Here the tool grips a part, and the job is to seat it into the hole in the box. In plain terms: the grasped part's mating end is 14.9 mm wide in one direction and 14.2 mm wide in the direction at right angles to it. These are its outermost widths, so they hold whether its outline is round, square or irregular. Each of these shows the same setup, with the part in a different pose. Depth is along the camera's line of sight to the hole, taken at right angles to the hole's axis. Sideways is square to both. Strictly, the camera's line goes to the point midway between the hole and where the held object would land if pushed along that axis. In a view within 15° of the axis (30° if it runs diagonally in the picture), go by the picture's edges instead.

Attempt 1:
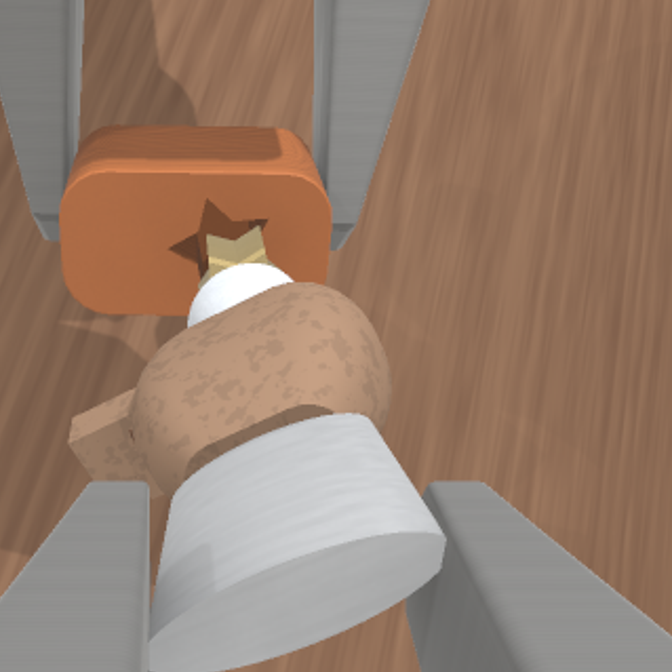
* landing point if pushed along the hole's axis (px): (236, 254)
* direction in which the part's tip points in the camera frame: [-0.02, -0.54, 0.84]

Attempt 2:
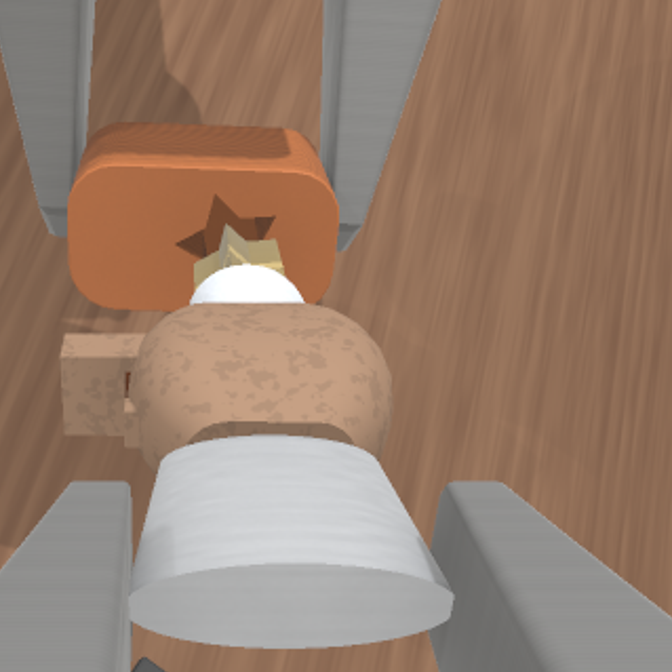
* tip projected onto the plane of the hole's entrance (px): (236, 253)
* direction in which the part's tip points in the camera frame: [-0.02, -0.54, 0.84]

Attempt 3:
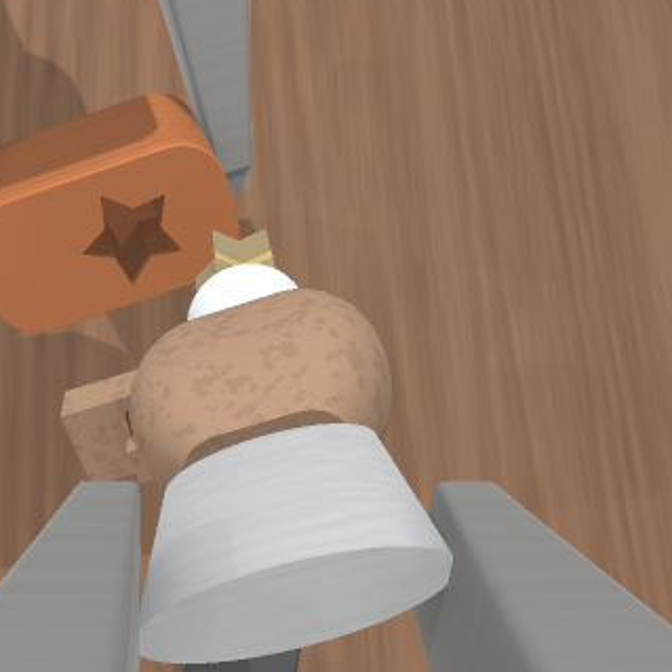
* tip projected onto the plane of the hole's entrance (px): (224, 235)
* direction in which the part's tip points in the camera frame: [-0.02, -0.54, 0.84]

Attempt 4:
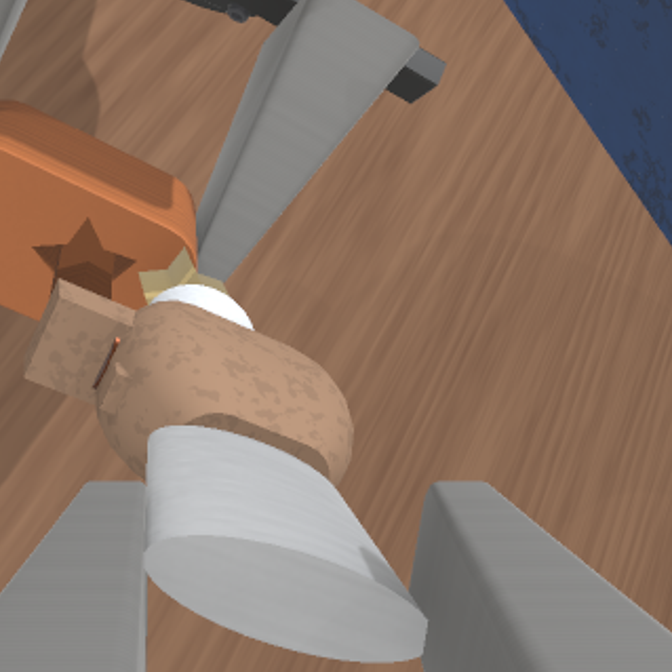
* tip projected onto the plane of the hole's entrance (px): (177, 281)
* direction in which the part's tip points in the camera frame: [-0.15, -0.49, 0.86]

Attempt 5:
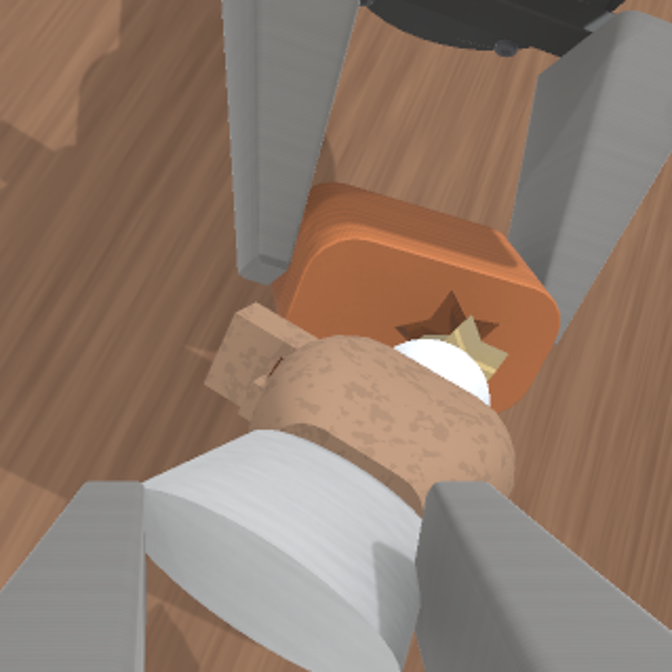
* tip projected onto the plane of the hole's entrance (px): (456, 344)
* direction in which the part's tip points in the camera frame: [0.45, -0.34, 0.83]

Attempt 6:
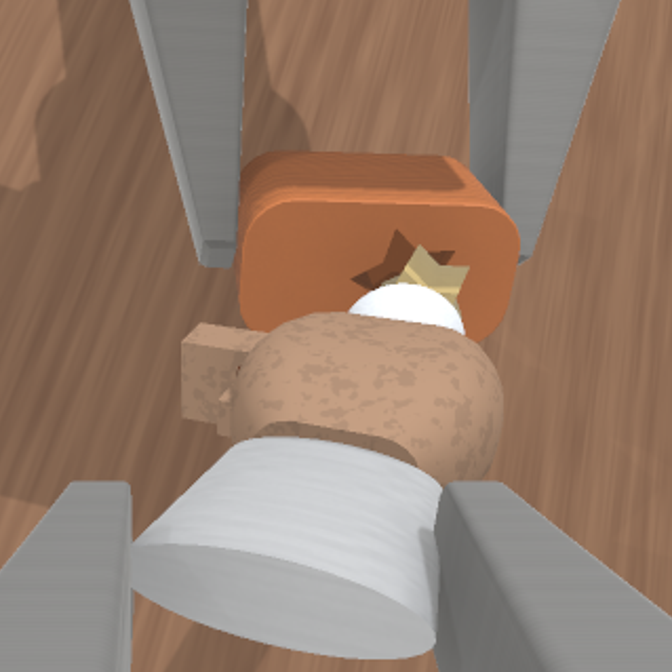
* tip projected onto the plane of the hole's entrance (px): (425, 279)
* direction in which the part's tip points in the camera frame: [0.36, -0.49, 0.80]

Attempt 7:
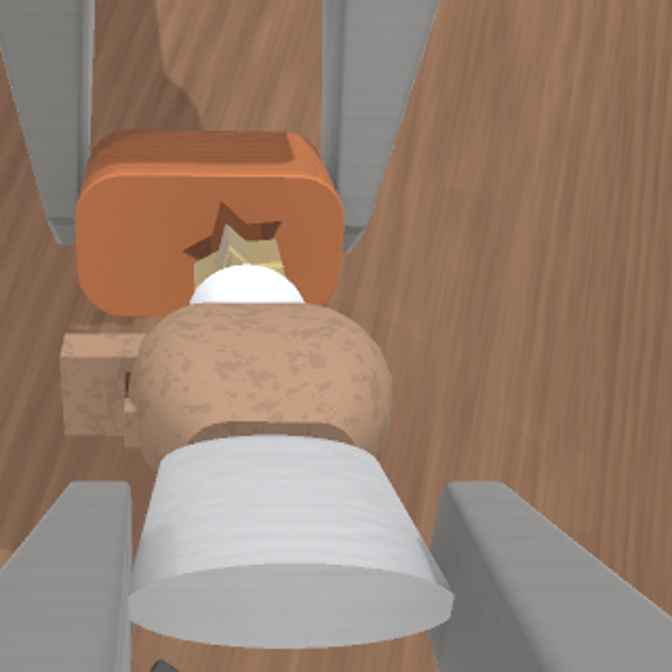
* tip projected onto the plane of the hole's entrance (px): (236, 251)
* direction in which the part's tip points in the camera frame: [-0.02, -0.54, 0.84]

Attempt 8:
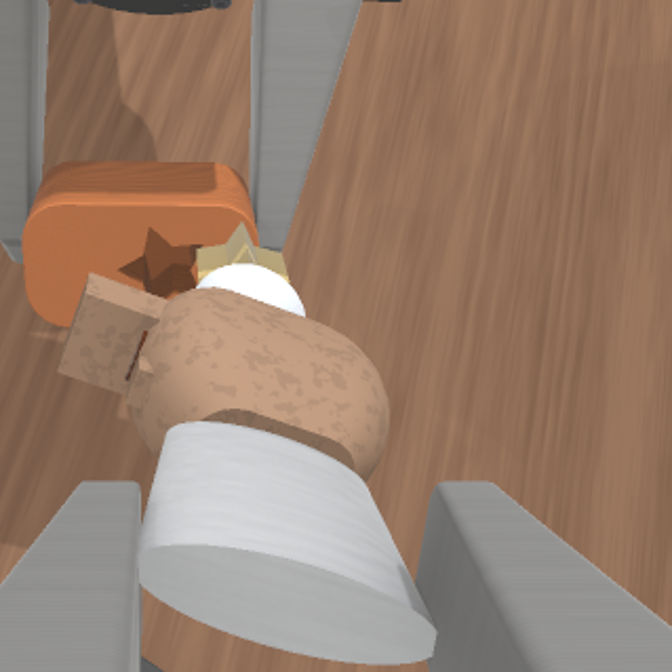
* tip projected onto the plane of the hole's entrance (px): (230, 212)
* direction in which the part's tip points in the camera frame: [-0.02, -0.54, 0.84]
